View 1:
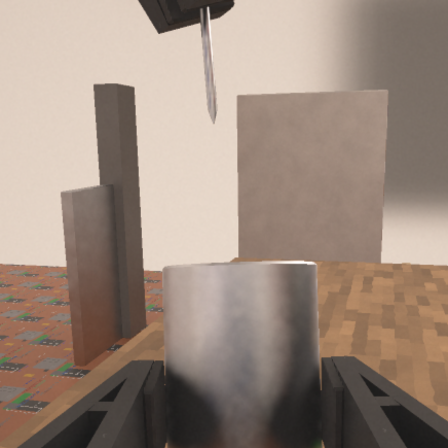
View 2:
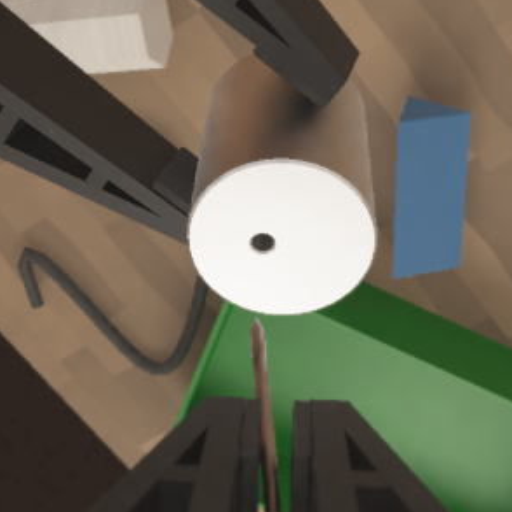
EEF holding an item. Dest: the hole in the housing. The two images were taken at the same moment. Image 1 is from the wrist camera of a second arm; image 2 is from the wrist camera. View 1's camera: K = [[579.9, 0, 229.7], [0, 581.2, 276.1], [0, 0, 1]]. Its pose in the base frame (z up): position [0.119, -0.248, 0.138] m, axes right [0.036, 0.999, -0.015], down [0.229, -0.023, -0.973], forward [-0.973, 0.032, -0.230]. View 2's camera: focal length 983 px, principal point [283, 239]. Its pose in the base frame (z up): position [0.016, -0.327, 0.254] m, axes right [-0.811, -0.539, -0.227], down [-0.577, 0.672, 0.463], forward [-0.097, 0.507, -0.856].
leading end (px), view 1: [213, 123]
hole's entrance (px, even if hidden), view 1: [249, 264]
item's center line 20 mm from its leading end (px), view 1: [205, 28]
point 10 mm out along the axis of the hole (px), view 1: [247, 215]
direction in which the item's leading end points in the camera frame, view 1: [0.08, 0.99, -0.10]
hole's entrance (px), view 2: [262, 243]
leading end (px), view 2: [255, 317]
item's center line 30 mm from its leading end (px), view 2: [270, 486]
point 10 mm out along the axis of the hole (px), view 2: [260, 281]
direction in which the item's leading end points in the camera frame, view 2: [-0.08, -0.59, 0.81]
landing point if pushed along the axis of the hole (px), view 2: [262, 205]
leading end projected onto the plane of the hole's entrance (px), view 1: [217, 264]
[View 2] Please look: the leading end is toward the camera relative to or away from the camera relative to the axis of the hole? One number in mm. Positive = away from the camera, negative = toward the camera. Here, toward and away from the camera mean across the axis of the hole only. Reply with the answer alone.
-7.7
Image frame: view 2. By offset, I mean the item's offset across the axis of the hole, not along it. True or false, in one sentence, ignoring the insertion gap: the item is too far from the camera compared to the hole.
False, it is not too far from the camera.
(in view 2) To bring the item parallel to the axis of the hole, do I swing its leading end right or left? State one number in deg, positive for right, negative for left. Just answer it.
6
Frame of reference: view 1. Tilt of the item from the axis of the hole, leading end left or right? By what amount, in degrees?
right, 3°
